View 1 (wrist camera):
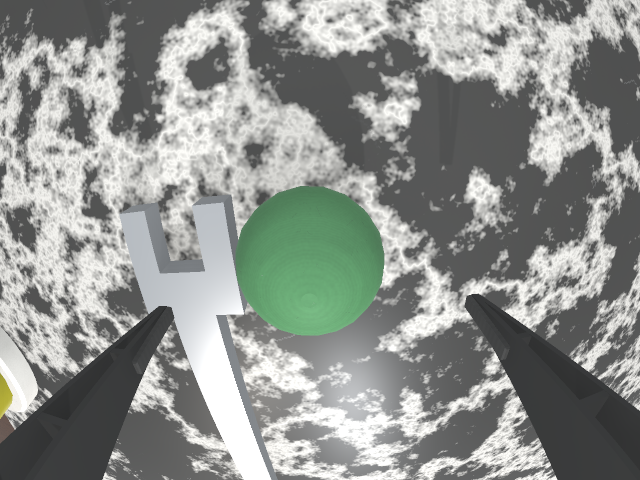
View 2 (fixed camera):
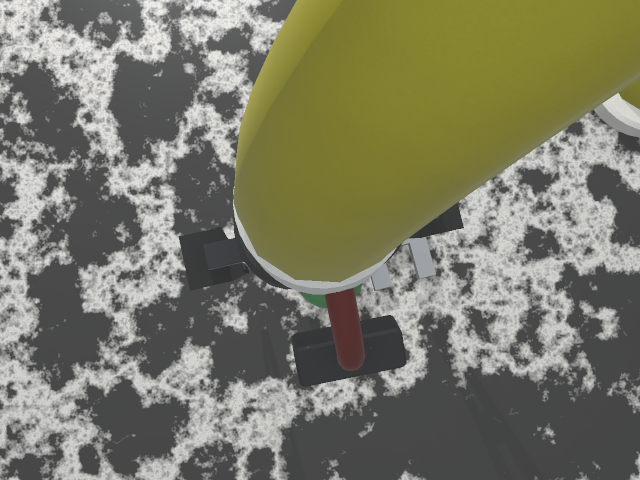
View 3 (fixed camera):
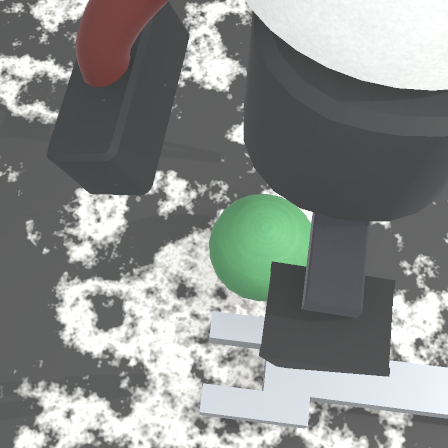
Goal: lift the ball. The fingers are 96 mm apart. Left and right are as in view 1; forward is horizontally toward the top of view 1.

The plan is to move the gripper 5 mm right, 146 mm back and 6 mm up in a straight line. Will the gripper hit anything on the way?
No.
